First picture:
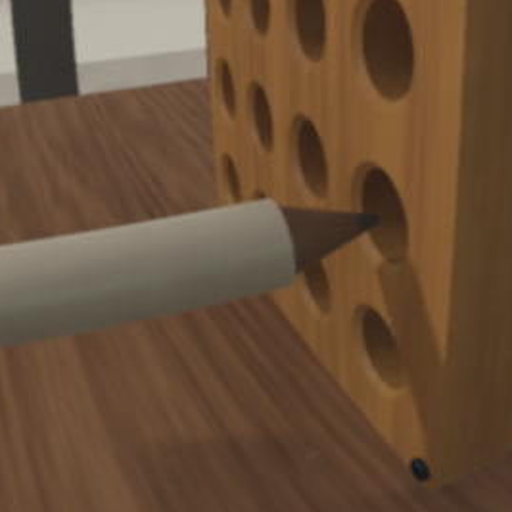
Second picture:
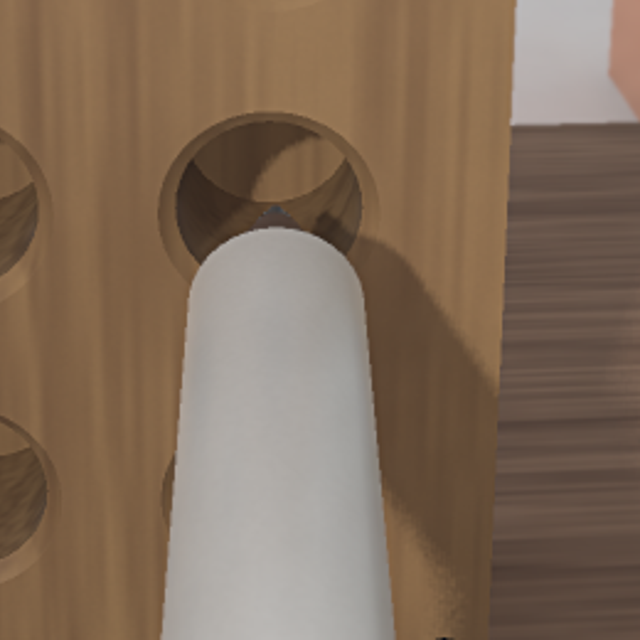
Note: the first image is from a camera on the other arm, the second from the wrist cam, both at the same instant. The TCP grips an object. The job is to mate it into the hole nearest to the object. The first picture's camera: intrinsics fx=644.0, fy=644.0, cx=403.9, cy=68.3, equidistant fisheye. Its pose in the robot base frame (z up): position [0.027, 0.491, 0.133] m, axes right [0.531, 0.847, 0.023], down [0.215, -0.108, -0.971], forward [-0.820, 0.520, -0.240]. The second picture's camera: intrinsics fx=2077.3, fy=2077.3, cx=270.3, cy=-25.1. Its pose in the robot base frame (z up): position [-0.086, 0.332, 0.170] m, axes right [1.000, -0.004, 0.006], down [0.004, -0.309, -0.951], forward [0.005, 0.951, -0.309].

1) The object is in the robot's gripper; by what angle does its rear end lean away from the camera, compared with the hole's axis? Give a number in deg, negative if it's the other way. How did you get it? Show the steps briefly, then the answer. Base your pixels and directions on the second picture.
If it were straight, the object would be seen about 25° from end-on
It's seen about 25° from end-on
Its rear end leans 25 - 25 = 0°
Final answer: 0
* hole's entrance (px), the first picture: (377, 218)
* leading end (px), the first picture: (378, 218)
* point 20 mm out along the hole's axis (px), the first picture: (294, 238)
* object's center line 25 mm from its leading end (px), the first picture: (272, 243)
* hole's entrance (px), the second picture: (269, 215)
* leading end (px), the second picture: (275, 212)
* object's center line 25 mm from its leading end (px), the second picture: (276, 312)
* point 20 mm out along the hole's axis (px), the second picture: (269, 292)
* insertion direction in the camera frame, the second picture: [0.00, -0.31, 0.95]
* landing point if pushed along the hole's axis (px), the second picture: (275, 212)
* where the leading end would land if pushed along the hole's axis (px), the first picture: (379, 218)
